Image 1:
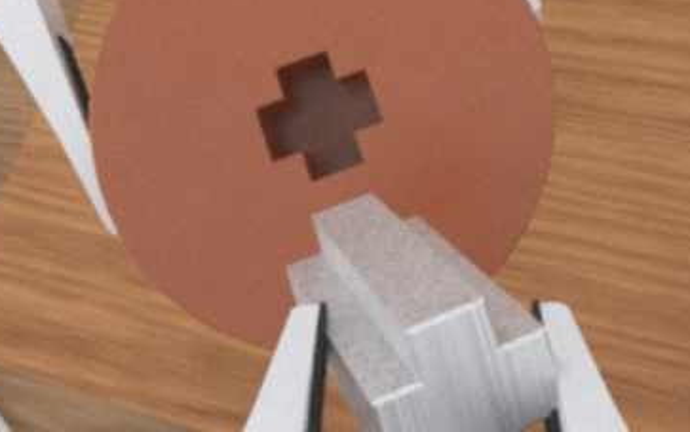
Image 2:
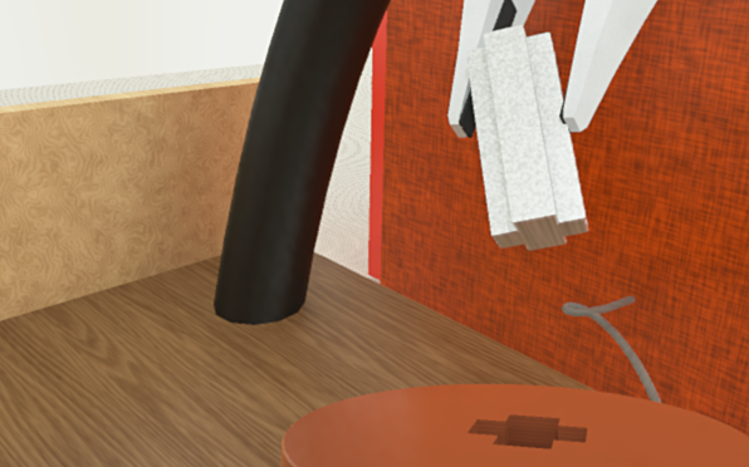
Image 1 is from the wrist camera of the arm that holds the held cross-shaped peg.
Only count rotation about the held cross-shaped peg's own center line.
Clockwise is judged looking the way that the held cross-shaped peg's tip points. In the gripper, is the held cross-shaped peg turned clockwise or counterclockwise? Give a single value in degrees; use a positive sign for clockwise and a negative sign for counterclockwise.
-15
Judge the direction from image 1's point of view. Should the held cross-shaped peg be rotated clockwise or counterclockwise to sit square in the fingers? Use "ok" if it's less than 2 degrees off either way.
Clockwise
